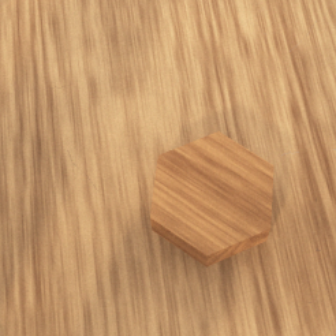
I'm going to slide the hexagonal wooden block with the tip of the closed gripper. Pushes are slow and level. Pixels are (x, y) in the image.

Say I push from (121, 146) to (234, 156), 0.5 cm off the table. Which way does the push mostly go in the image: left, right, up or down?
right

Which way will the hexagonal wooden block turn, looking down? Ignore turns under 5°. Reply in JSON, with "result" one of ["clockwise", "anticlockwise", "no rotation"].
{"result": "clockwise"}
